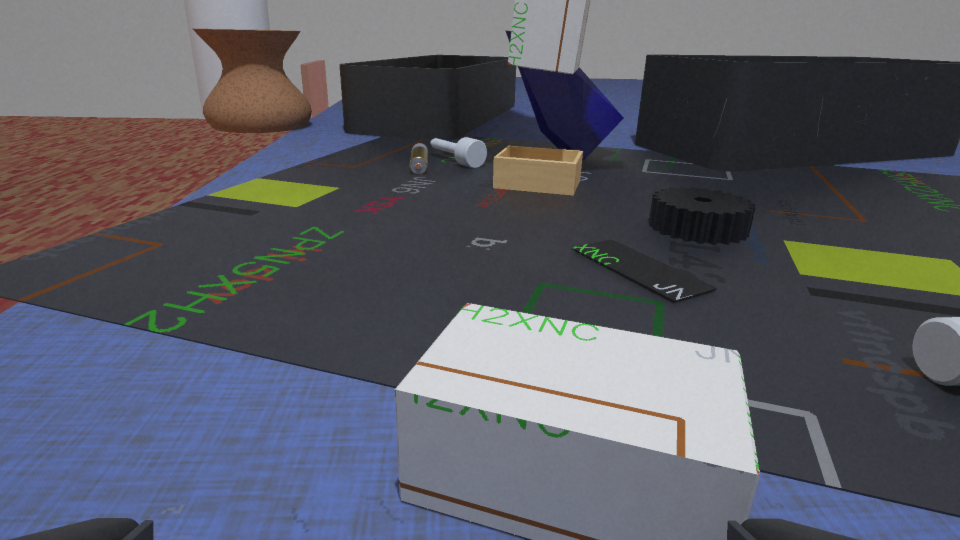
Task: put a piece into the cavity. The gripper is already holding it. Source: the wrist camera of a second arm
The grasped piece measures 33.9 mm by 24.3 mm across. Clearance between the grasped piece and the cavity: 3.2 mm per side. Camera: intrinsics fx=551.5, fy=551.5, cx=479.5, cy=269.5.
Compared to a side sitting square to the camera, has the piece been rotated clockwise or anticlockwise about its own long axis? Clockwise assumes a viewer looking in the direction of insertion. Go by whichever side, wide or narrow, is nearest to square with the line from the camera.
Clockwise
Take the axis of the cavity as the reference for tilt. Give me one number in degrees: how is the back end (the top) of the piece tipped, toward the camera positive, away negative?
+5°
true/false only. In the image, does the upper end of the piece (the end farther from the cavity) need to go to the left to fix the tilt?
true
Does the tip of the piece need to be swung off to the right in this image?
Yes.
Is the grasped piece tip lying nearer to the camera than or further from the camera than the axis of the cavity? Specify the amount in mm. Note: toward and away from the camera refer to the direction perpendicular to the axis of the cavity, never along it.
Unclear from this view: somewhere between 8.0 mm nearer and 4.0 mm further. A closer look or another angle would help.
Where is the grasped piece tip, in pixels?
[544, 67]
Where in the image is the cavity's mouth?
[539, 153]
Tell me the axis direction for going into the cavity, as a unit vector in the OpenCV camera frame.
[-0.02, 0.92, 0.40]
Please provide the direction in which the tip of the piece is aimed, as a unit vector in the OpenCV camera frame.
[-0.10, 0.87, 0.48]
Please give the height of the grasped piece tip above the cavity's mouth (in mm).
45.1 mm
